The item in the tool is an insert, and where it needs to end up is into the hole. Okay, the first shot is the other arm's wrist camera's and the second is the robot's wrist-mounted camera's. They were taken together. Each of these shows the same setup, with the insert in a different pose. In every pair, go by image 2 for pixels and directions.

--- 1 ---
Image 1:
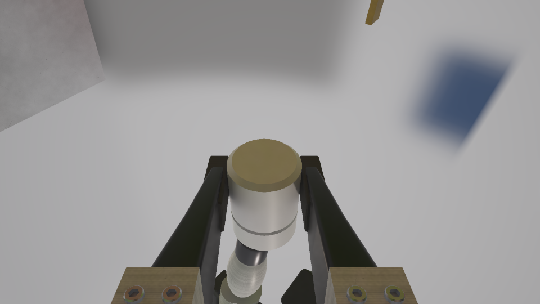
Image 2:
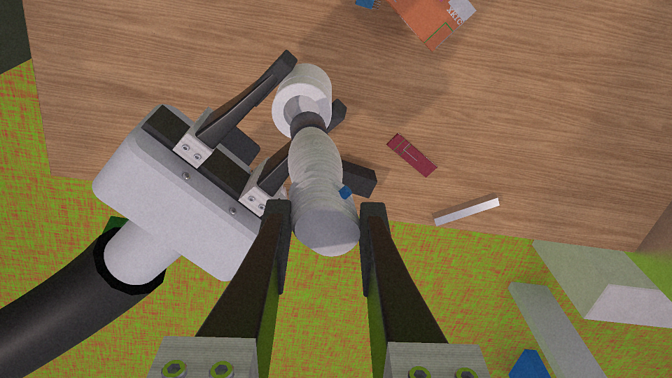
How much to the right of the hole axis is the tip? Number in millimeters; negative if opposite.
+4
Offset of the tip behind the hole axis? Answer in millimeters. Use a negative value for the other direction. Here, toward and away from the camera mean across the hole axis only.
+2
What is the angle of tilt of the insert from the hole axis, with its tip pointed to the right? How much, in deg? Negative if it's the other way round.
-9
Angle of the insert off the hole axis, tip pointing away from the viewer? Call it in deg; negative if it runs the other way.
-4
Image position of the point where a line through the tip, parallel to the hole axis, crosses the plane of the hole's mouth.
(308, 119)
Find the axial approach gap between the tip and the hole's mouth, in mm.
10 mm

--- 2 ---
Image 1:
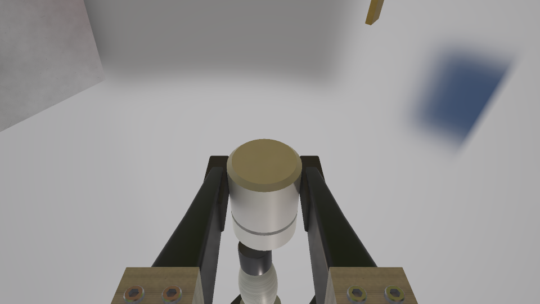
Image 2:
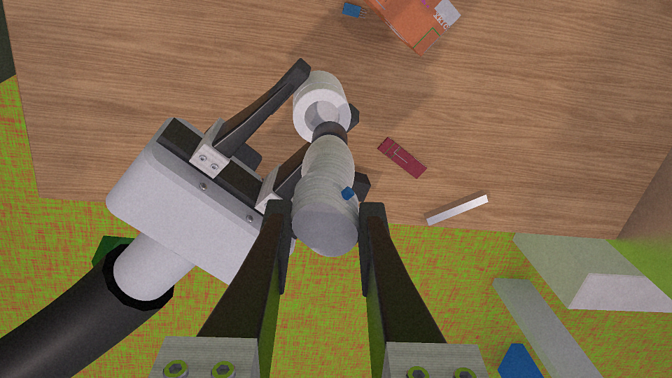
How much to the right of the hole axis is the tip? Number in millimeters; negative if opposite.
+2
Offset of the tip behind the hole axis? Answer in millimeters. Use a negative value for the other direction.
+4
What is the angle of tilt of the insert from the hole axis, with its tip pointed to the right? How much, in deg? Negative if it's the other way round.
+5
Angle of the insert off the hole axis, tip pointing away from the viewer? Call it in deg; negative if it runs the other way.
-1
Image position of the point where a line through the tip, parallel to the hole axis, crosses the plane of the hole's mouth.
(327, 125)
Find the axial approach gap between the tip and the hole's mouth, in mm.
15 mm

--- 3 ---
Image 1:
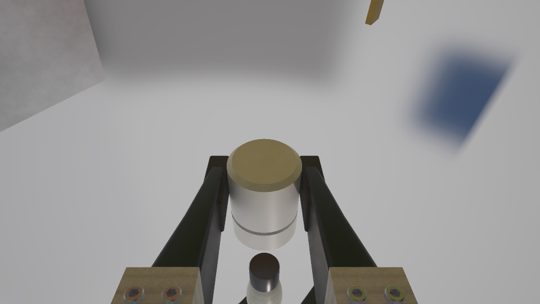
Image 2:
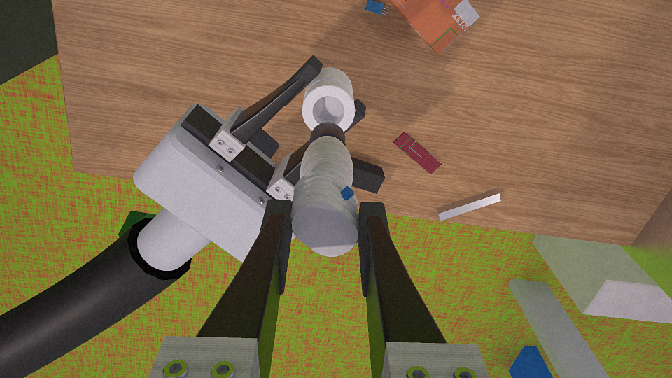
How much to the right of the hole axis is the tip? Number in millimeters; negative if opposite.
0
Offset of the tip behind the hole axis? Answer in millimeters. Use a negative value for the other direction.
0
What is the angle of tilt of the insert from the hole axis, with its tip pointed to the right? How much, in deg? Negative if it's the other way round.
0
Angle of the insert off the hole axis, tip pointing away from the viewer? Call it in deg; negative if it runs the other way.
0
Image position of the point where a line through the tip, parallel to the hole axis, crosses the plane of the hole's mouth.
(328, 111)
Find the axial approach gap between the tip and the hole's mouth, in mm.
36 mm

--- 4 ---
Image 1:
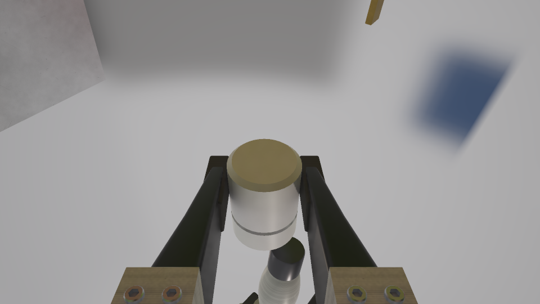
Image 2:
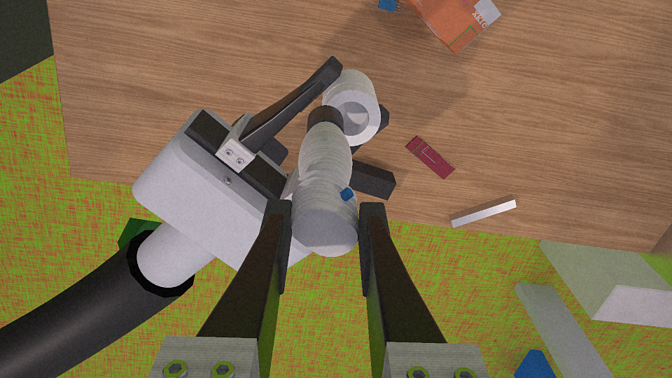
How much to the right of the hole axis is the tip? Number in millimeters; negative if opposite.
-12
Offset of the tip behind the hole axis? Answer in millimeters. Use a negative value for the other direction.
-4
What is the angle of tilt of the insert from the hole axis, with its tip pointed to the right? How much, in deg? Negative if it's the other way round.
0
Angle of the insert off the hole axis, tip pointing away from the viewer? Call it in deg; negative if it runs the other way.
-8
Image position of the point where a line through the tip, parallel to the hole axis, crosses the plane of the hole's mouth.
(325, 112)
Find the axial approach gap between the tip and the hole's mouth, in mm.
11 mm

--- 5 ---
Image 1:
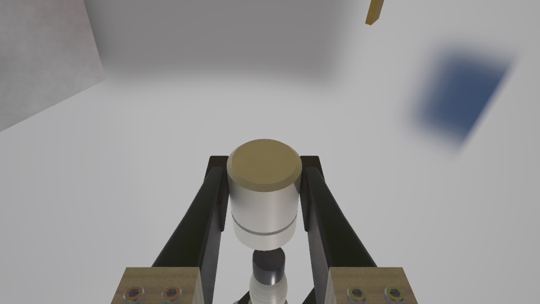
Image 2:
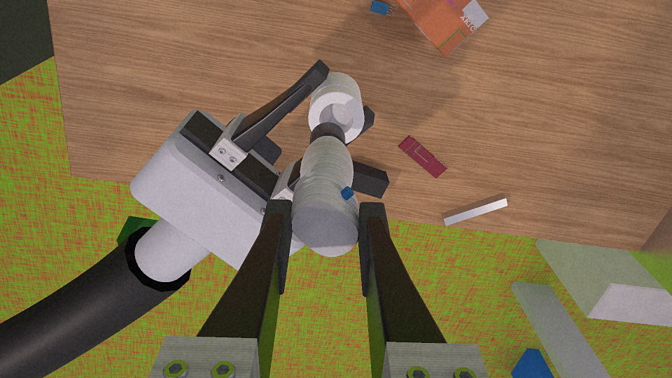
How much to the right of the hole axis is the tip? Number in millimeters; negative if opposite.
-4
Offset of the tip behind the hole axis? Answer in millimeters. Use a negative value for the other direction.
+1
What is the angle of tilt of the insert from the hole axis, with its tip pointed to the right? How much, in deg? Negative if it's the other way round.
0
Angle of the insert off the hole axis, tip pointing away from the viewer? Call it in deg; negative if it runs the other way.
0
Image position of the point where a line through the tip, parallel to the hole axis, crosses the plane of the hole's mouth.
(328, 121)
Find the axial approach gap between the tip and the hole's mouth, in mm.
22 mm
